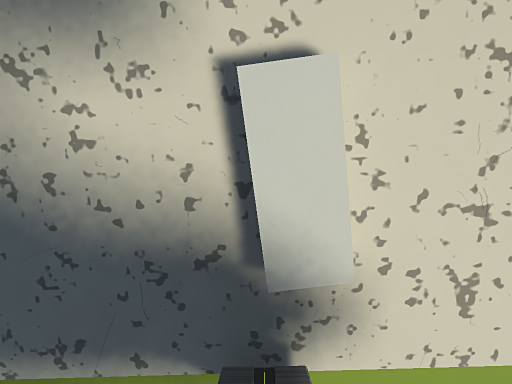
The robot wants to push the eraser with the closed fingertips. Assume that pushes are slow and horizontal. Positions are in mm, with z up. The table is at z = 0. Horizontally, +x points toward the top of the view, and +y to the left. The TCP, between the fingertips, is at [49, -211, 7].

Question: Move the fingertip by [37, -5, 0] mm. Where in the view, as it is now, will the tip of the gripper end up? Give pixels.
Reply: [285, 255]

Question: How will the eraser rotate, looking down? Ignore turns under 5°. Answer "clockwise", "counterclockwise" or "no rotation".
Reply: no rotation
